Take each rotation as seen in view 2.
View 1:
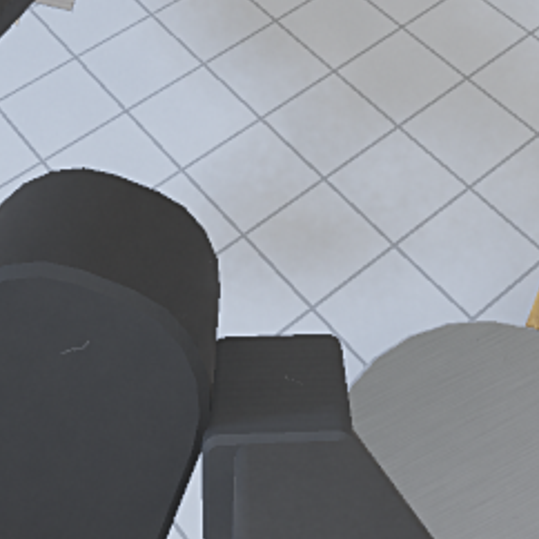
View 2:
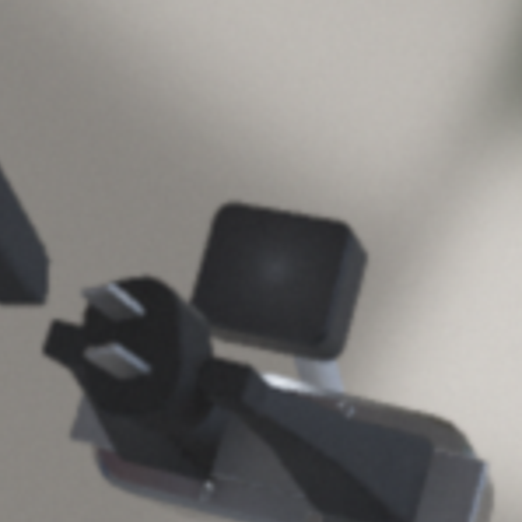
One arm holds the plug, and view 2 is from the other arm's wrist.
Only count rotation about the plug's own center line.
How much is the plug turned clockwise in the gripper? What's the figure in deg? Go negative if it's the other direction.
-23
